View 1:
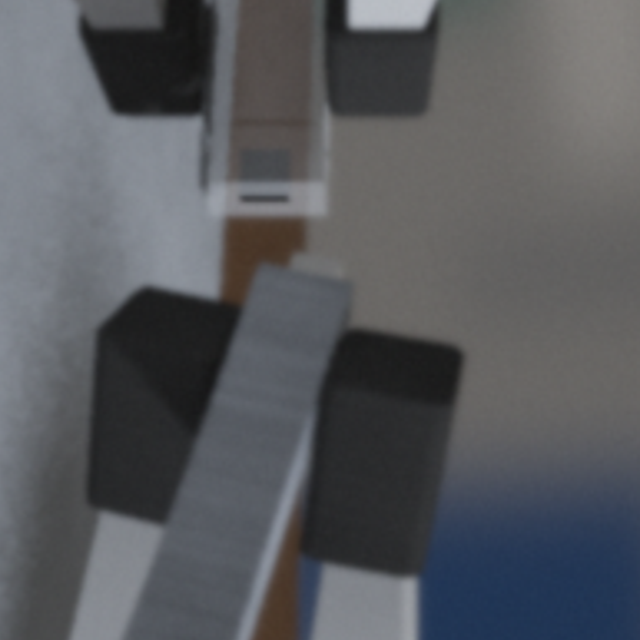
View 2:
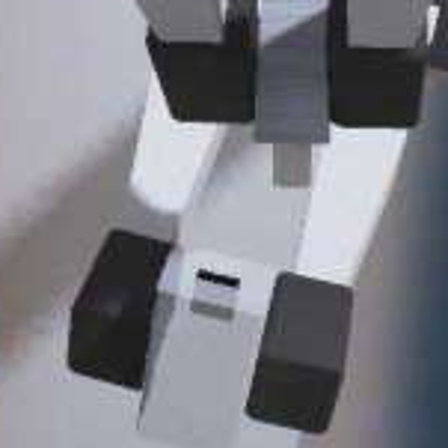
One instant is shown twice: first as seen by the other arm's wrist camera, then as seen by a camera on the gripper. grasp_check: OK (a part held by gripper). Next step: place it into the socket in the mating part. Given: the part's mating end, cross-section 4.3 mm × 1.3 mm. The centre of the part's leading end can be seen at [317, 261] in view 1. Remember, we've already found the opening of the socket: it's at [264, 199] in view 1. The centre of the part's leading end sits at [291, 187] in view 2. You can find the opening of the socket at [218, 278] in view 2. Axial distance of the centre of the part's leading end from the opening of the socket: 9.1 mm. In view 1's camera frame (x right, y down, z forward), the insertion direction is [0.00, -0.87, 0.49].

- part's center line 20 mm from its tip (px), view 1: [260, 431]
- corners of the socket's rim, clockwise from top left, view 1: [238, 195], [288, 195], [289, 202], [240, 202]
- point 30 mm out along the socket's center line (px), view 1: [256, 501]
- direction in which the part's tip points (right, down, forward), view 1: [0.20, -0.52, 0.83]
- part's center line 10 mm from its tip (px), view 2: [294, 99]
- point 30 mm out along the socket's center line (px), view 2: [266, 39]
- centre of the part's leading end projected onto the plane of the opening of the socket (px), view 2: [277, 250]
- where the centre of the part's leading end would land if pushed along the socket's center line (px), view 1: [319, 168]

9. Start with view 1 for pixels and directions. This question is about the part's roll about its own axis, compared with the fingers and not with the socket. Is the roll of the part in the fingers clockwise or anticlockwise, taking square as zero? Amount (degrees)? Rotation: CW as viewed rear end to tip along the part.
Hard to tell from this view: somewhere between 22° clockwise and 8° anticlockwise. A closer look or another angle would help.

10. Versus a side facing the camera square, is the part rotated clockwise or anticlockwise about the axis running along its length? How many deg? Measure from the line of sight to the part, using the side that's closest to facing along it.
Unclear from this view: somewhere between 2° anticlockwise and 35° anticlockwise. A closer look or another angle would help.

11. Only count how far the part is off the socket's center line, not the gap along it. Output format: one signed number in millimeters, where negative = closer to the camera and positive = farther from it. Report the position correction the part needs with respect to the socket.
8.3

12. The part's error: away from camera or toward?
Toward the camera.

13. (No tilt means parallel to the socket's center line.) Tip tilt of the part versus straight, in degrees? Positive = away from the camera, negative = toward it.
+28°

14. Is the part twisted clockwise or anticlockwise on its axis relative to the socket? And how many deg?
Hard to tell from this view: probably between 19° clockwise and 11° anticlockwise. A closer look or another angle would help.

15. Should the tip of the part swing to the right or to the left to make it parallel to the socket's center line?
left

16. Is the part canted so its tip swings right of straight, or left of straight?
Right

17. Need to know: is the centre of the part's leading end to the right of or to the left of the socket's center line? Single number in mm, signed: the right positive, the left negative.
+5.2

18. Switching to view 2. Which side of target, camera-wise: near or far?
Far.

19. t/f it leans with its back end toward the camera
false

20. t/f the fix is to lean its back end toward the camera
true
